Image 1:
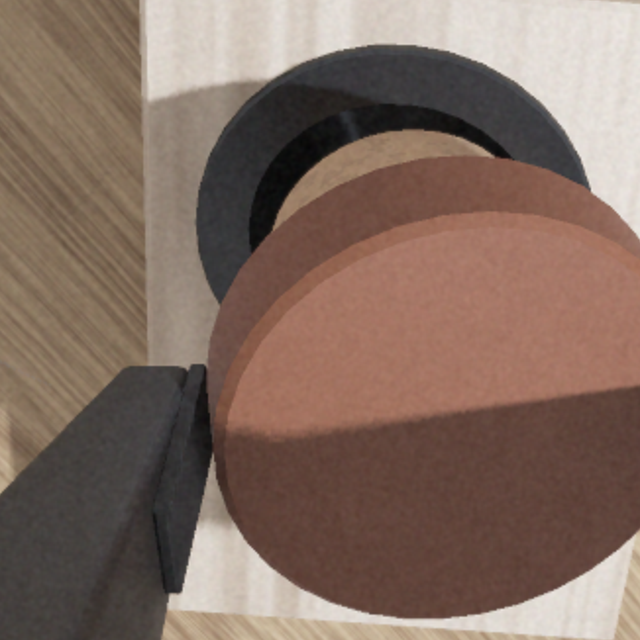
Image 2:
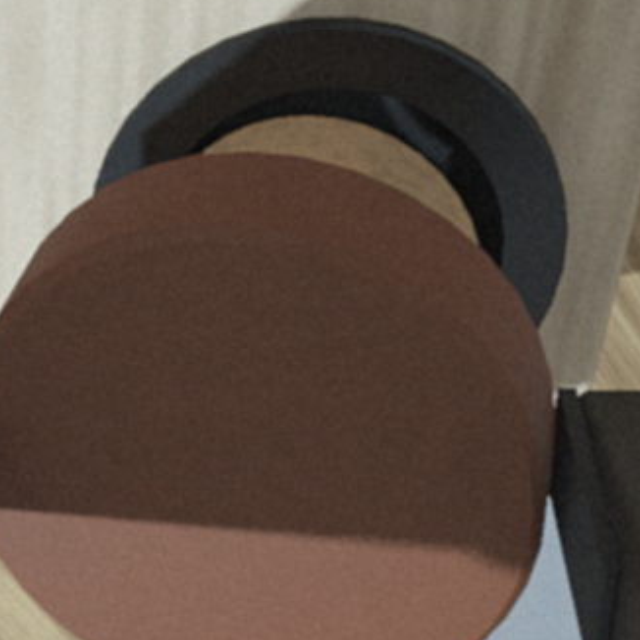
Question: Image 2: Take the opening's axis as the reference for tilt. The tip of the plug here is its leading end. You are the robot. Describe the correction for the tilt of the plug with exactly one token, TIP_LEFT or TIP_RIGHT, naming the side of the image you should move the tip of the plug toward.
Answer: TIP_LEFT
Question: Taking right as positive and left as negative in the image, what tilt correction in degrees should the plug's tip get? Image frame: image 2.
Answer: -11°
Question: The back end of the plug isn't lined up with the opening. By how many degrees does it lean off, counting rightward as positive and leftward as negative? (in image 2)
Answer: -11°
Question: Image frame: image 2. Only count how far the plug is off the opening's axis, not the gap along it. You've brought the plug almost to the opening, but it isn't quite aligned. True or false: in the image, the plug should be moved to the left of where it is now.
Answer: False
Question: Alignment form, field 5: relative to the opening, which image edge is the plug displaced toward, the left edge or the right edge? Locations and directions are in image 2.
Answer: Left edge
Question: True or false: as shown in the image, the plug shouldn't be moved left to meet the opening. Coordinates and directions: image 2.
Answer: True
